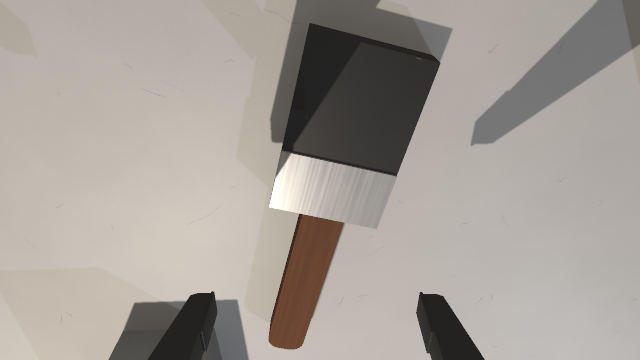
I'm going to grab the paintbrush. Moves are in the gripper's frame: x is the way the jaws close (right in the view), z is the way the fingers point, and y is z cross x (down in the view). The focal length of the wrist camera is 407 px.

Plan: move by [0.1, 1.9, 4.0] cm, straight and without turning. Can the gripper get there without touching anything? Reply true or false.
true

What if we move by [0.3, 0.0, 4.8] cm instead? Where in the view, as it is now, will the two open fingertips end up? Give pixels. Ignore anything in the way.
[247, 218] and [401, 219]

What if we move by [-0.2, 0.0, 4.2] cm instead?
[233, 226] and [392, 227]

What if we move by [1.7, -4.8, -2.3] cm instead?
[246, 225] and [541, 226]
